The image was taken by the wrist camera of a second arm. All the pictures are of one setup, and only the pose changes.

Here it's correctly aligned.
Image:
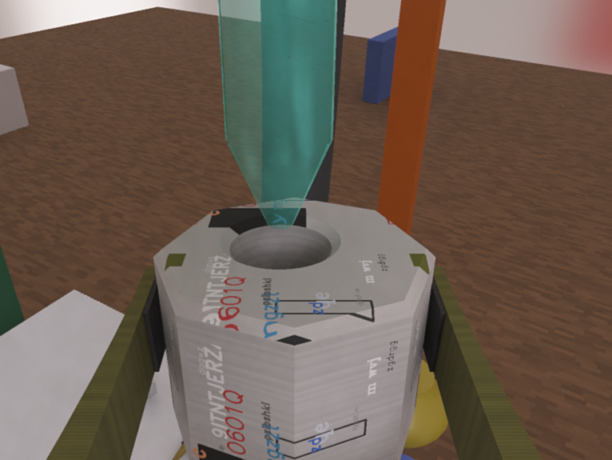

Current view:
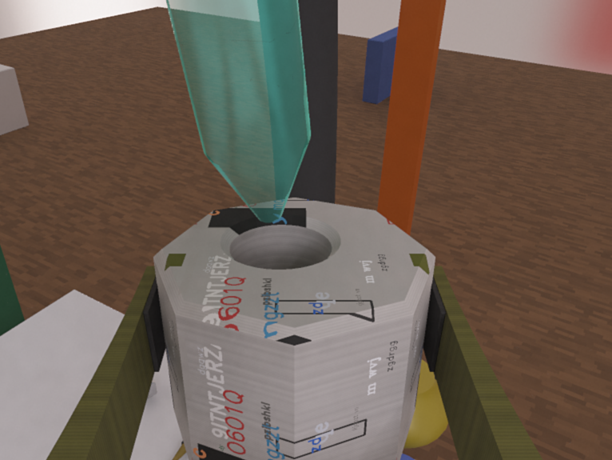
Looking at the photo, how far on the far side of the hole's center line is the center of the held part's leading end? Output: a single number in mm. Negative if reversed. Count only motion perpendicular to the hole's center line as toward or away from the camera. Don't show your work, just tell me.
2.9
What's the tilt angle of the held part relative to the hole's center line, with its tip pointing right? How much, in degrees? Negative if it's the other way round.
7
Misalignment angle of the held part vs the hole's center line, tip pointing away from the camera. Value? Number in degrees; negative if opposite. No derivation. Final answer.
14
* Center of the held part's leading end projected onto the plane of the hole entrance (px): (270,233)
